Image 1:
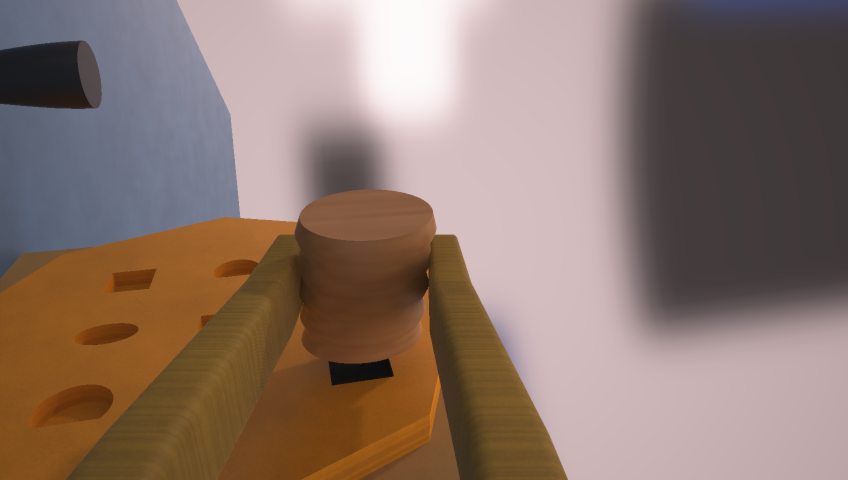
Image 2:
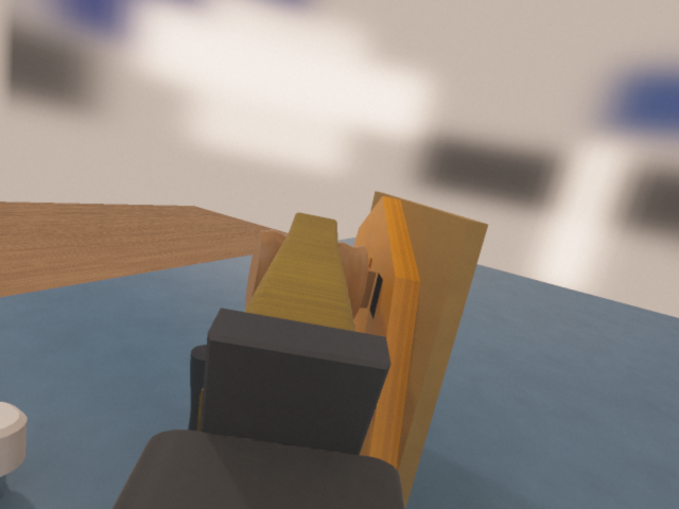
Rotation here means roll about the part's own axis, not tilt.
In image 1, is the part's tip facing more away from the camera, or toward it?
Away
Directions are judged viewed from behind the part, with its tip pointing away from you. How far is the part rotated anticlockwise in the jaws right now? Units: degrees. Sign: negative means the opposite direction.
13
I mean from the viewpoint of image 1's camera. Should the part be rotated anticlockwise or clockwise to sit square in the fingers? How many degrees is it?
13° clockwise
